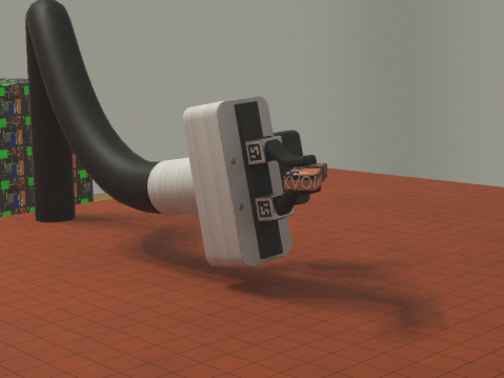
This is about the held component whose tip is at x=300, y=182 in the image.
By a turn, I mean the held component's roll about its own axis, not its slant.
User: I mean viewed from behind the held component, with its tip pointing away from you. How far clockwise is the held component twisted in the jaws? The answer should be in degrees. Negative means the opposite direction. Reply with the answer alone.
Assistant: -9

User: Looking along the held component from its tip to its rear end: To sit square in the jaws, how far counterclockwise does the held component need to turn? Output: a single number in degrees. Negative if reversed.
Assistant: 9

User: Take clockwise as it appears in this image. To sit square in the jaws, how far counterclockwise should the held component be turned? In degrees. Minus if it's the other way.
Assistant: 9

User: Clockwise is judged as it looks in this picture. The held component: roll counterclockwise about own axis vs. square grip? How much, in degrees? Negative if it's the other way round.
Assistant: -9
